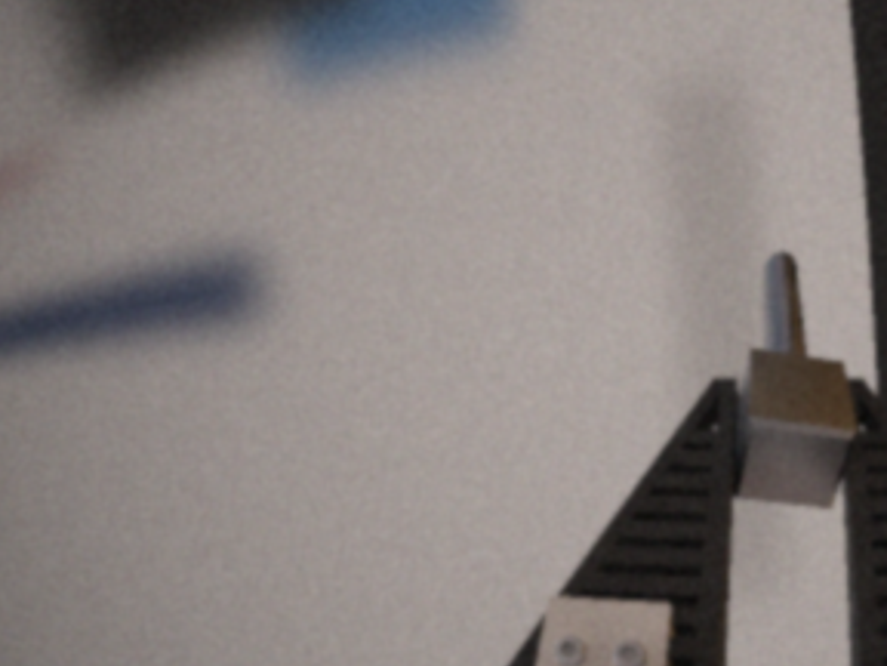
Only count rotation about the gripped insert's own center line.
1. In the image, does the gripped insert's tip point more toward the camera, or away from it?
away
